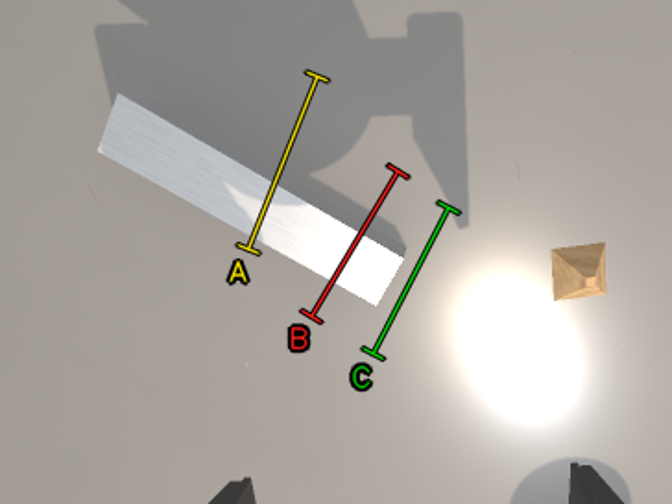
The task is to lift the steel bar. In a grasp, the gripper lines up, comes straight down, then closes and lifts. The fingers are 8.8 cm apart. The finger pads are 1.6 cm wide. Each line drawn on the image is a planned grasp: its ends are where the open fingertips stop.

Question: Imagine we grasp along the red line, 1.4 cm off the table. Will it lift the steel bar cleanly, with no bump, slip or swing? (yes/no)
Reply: no
